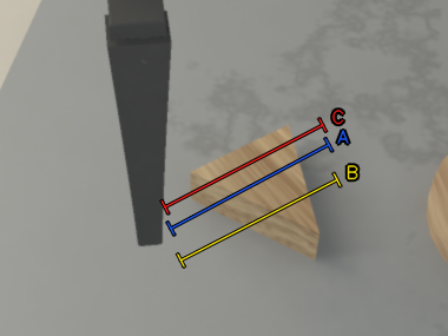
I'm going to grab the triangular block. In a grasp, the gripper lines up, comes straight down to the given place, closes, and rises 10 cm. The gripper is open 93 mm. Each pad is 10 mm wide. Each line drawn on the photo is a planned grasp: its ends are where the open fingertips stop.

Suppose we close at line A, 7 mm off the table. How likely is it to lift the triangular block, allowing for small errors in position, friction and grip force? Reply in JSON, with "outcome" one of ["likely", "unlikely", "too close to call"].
{"outcome": "likely"}
